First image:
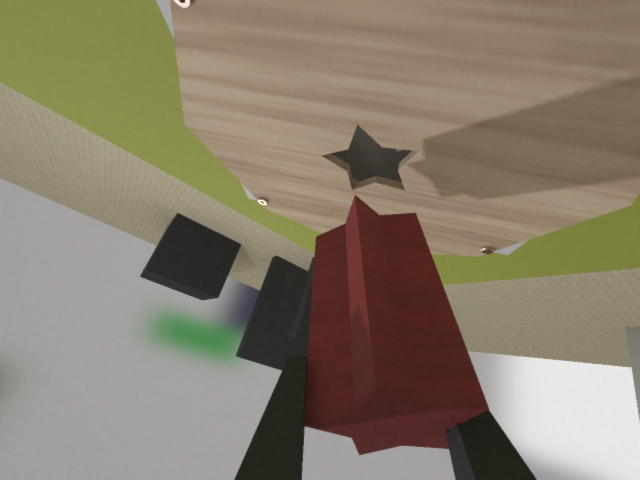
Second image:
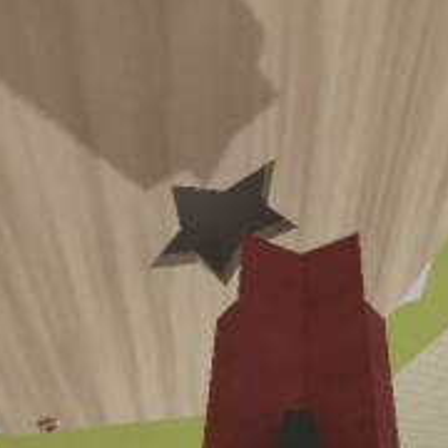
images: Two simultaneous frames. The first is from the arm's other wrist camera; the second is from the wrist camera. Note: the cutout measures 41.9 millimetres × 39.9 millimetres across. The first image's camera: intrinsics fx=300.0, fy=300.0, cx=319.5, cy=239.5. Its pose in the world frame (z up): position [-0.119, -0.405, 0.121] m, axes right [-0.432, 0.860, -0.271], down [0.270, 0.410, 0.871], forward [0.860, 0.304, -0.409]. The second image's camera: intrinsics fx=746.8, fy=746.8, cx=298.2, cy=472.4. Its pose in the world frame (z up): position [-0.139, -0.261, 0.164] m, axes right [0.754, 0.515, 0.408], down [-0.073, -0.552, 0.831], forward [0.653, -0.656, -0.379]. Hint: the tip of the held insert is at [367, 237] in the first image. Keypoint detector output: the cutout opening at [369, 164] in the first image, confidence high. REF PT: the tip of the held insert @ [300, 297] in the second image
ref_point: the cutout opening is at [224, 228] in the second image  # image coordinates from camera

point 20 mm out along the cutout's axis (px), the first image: [359, 202]
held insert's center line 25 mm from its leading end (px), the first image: [374, 283]
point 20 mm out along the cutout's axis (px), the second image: [255, 286]
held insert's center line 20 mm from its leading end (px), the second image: [300, 354]
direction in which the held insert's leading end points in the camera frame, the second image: [0.00, -0.77, 0.64]
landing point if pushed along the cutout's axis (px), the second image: [248, 203]
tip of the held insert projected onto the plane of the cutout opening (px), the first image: [381, 176]
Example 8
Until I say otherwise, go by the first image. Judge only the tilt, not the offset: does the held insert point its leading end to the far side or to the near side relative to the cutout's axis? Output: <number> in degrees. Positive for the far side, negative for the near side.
25.7
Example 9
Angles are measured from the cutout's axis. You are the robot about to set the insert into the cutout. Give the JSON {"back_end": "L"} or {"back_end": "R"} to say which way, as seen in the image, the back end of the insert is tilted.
{"back_end": "R"}
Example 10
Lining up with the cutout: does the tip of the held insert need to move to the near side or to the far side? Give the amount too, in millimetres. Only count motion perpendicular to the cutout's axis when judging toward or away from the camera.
6.2 mm to the near side
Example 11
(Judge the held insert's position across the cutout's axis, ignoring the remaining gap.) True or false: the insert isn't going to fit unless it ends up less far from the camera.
True
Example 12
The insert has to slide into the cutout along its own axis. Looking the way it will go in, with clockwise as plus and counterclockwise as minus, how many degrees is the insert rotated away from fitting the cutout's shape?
-1.5°
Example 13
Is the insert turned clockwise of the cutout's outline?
No.
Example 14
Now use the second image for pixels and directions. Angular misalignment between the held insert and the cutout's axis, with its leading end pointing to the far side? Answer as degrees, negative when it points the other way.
22.6
